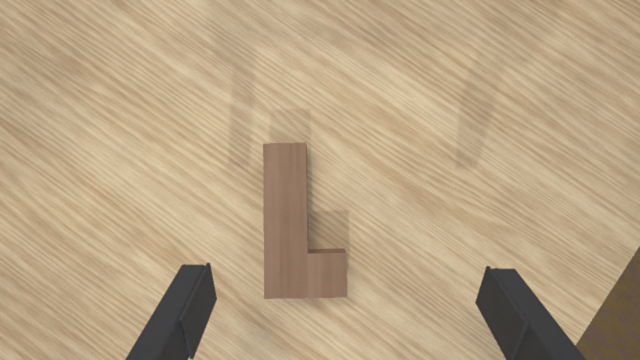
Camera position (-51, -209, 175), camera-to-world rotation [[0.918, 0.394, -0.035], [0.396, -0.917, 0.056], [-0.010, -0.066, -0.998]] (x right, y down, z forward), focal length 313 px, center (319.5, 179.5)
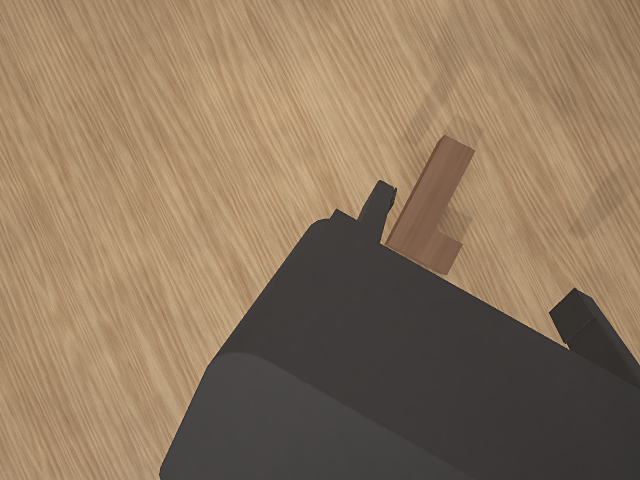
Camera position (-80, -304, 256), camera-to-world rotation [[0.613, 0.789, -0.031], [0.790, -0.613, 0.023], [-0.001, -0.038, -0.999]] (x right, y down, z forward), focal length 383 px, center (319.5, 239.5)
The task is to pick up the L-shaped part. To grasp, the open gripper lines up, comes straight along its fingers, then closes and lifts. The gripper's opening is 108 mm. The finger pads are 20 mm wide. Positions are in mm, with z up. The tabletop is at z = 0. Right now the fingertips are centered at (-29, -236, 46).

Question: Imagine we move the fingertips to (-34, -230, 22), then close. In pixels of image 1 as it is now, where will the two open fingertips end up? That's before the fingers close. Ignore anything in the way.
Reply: (227, 252) and (451, 254)

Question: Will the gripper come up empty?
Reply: Yes

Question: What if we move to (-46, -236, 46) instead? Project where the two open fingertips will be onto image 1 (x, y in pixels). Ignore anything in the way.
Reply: (177, 263) and (442, 266)
